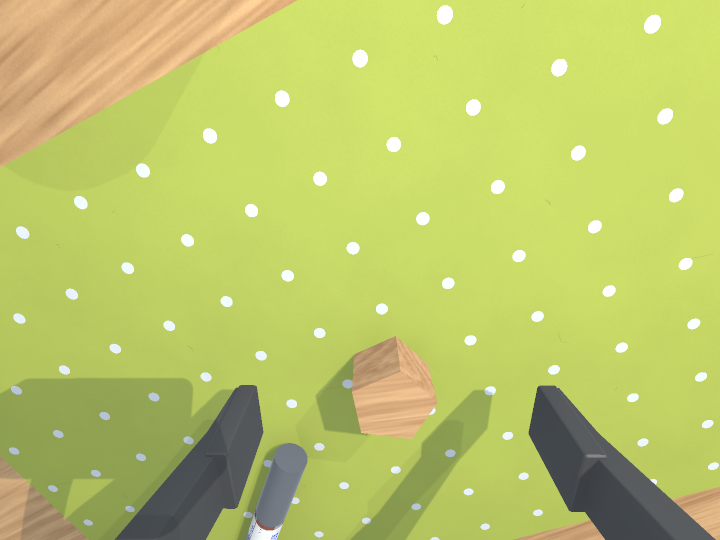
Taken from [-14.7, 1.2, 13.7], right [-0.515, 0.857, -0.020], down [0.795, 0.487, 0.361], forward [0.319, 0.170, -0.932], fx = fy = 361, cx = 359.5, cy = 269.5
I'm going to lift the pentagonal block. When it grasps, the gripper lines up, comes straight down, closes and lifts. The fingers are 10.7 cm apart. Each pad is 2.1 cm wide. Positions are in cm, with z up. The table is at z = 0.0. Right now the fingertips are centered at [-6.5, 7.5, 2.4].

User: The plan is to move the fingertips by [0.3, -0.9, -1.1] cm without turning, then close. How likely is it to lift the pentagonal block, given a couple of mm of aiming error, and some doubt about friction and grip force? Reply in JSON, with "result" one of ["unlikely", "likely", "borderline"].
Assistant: {"result": "likely"}
